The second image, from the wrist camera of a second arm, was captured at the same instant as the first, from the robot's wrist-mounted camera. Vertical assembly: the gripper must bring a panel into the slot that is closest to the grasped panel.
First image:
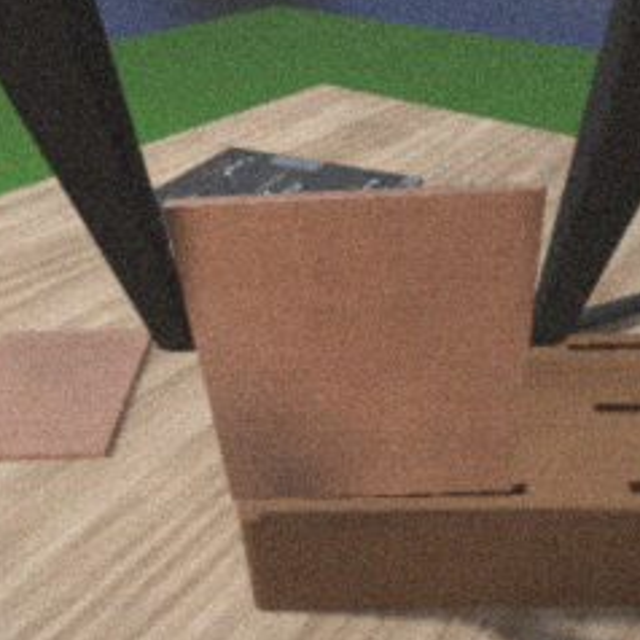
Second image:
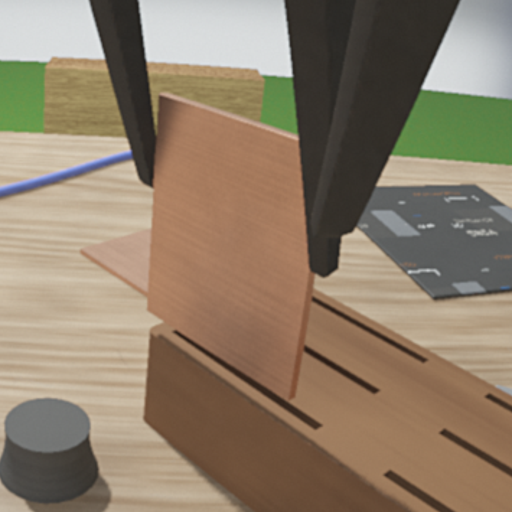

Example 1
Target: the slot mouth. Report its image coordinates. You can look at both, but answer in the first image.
[397, 491]
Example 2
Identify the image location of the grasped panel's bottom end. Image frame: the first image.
[371, 491]
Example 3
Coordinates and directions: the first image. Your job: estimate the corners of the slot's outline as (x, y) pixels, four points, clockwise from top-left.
[266, 487], [526, 483], [530, 495], [264, 499]
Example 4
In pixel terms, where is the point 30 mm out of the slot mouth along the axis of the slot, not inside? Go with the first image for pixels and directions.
[399, 394]
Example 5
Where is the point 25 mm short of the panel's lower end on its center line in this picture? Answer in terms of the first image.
[366, 405]
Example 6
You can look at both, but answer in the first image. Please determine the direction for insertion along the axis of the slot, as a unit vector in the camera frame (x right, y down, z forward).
[0.01, 0.82, 0.58]
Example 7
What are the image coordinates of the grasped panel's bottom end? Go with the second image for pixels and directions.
[215, 351]
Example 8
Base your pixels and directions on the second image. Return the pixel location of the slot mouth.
[242, 375]
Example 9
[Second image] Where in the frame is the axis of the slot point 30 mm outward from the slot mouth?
[255, 287]
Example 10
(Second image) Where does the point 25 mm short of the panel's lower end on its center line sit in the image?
[223, 274]
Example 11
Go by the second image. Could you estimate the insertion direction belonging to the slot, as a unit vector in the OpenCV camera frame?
[-0.06, 0.92, 0.40]
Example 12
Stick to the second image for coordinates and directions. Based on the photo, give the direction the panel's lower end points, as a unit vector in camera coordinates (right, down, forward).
[-0.05, 0.93, 0.36]
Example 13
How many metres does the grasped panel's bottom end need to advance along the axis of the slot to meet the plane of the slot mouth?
0.0077 m
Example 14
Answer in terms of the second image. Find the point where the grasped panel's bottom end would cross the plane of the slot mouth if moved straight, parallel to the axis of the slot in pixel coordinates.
[212, 373]
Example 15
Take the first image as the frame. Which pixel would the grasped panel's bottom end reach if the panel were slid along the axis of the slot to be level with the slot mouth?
[371, 514]
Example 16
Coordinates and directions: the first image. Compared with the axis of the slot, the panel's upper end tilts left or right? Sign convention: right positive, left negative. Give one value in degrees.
-2
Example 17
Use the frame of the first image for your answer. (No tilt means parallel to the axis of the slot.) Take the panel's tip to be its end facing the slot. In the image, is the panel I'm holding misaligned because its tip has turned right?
Yes
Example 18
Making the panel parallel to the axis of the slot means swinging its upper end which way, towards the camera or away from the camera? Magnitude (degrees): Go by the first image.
Towards, 1°
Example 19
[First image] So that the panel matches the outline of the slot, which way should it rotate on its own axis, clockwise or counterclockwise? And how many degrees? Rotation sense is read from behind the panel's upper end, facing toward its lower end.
0°
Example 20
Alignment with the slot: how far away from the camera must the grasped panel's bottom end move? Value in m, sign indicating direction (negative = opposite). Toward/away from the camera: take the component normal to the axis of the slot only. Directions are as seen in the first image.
0.0067
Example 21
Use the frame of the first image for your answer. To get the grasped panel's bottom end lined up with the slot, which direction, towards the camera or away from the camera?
Away
